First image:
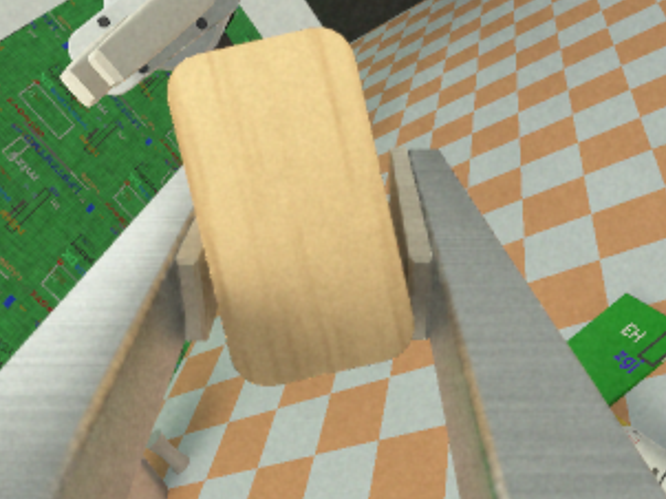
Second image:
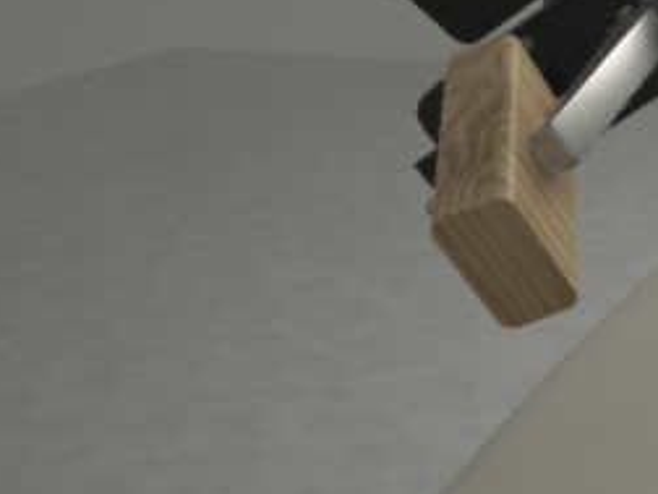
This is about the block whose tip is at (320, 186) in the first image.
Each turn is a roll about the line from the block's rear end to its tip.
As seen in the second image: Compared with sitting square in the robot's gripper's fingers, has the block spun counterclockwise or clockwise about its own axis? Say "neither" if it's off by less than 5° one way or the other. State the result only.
Clockwise
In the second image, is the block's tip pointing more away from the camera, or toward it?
Toward
